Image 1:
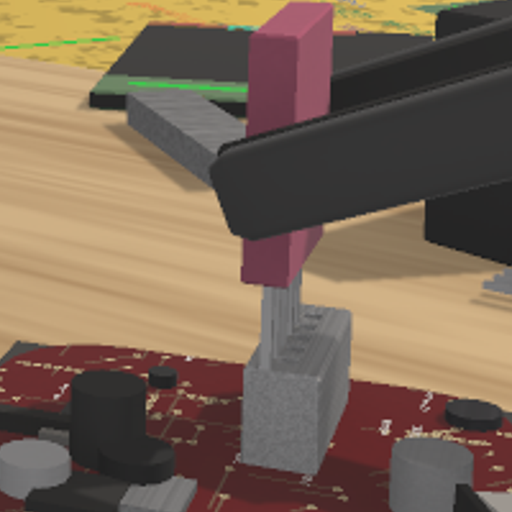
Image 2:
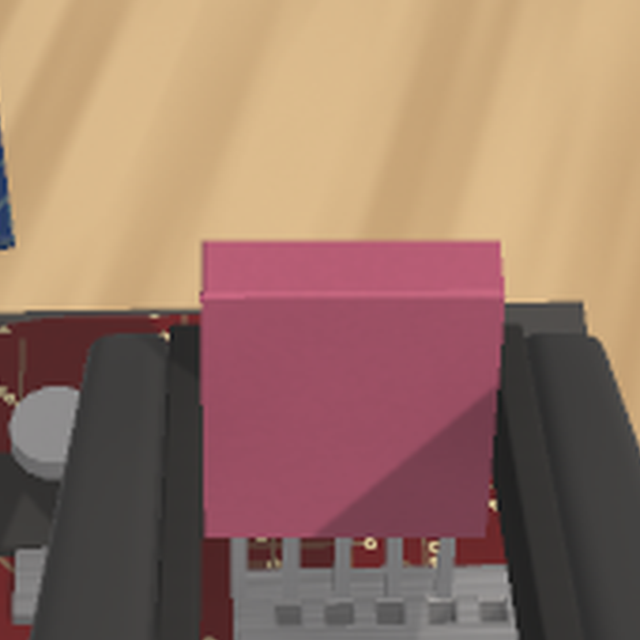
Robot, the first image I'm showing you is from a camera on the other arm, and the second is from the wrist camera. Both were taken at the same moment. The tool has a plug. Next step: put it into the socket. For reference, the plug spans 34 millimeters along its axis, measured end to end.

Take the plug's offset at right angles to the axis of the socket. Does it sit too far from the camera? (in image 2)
Yes.

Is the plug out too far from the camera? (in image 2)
Yes

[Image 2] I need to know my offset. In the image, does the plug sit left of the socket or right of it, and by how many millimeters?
Left of it, 3.4 mm

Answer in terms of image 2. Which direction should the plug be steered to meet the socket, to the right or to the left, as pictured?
It should be steered to the right.
